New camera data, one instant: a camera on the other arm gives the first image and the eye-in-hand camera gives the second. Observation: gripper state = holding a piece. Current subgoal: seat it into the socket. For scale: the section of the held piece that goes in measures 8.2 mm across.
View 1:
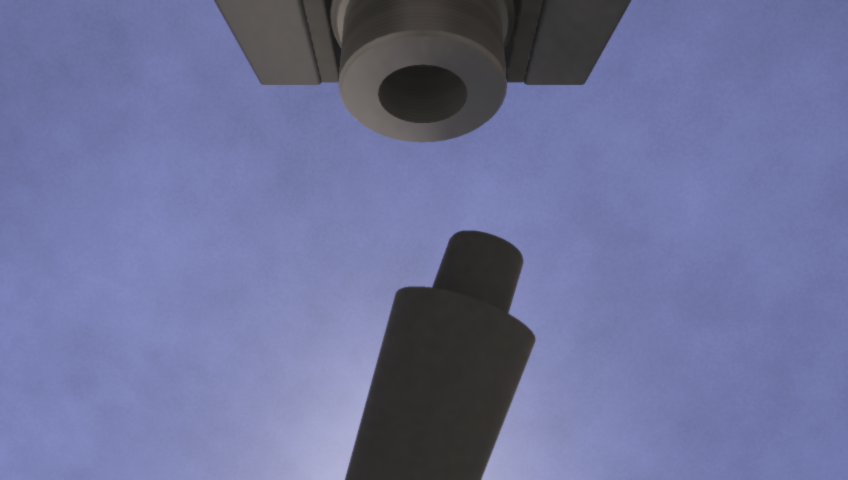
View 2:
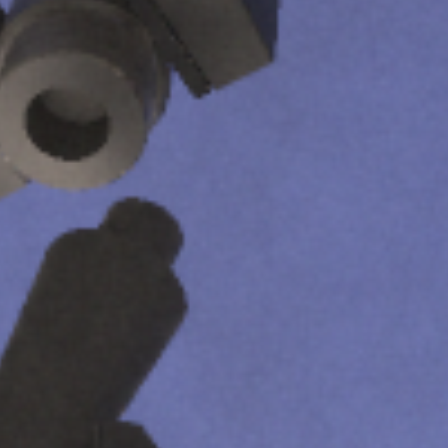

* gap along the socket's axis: 14.2 mm
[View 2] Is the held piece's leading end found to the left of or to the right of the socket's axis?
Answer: right
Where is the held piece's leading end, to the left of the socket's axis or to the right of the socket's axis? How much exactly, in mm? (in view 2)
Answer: right, 10.3 mm
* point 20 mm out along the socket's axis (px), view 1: (422, 272)
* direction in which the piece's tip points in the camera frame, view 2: [0.41, -0.62, 0.67]
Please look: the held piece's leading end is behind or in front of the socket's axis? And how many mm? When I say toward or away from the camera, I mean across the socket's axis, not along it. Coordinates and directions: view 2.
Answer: behind, 0.8 mm
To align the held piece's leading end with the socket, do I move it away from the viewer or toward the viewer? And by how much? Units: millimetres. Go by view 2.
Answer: toward, 0.8 mm
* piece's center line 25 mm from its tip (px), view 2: (43, 418)
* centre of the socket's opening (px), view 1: (422, 96)
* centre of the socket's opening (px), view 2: (67, 124)
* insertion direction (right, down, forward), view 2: [0.16, -0.50, 0.85]
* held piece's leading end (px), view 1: (486, 249)
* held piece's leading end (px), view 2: (145, 226)
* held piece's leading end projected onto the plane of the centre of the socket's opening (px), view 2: (159, 151)
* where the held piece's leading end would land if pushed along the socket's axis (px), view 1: (480, 138)
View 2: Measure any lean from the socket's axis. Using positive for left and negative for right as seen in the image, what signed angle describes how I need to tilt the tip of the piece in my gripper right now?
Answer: 13°
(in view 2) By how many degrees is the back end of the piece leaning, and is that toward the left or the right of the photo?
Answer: 13°, toward the left.
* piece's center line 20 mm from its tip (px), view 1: (425, 435)
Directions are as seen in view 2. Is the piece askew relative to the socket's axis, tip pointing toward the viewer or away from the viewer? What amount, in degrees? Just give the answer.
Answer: toward, 14 deg
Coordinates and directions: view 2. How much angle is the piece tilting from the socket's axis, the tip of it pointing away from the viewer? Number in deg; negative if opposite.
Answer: -14
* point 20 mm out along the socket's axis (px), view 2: (37, 230)
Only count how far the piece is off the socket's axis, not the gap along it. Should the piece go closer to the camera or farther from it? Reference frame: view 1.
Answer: Closer
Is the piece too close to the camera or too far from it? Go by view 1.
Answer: Too far
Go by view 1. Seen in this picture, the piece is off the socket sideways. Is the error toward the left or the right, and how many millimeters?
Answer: Toward the right, 6.3 mm
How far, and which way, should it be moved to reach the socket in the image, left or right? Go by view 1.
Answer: 6.3 mm left
